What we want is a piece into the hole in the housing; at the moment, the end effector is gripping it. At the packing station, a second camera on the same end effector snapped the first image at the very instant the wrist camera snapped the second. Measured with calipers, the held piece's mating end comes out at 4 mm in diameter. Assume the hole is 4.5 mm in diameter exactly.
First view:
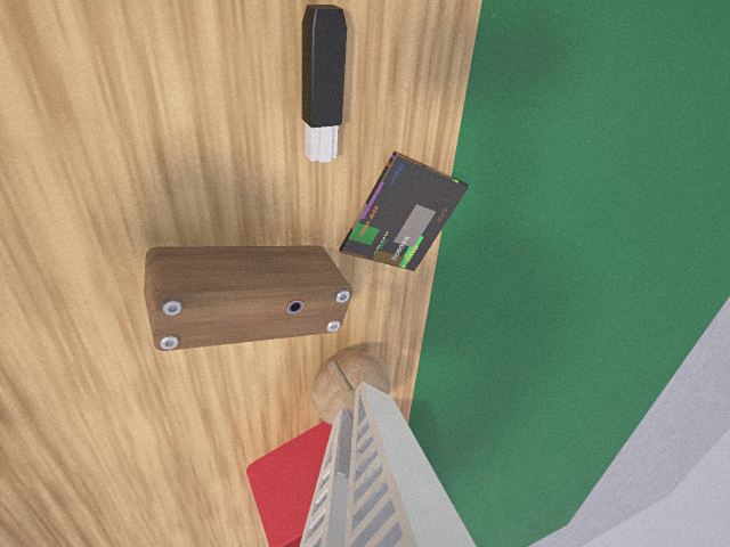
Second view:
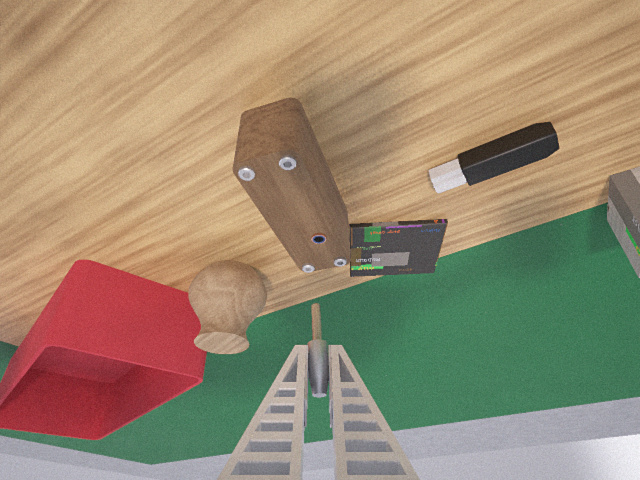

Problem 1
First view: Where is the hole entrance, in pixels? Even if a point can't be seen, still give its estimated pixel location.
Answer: [295, 307]
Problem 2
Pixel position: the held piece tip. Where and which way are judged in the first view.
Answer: [331, 363]
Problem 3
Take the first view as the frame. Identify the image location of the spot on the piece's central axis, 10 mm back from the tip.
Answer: [342, 381]
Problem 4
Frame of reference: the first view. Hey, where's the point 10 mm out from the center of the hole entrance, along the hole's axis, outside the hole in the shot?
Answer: [303, 322]
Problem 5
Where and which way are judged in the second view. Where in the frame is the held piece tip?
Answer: [315, 304]
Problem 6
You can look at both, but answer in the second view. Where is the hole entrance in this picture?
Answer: [318, 239]
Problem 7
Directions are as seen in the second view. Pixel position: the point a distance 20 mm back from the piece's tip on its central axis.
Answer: [317, 348]
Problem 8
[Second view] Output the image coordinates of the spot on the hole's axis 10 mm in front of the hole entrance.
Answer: [319, 256]
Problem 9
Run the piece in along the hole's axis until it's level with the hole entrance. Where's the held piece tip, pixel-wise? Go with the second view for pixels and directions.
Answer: [315, 246]
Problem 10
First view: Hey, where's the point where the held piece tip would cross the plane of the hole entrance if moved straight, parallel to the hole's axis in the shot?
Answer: [303, 312]
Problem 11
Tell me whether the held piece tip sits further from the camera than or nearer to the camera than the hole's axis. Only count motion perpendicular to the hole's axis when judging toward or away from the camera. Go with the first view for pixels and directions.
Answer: further
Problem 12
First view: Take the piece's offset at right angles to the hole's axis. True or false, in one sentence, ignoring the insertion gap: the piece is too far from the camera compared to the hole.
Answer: True, it is too far from the camera.
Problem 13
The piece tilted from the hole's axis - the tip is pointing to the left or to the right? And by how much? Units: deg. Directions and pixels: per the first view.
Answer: 2° left
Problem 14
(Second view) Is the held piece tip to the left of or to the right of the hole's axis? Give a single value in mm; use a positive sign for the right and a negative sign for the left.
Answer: -1.8
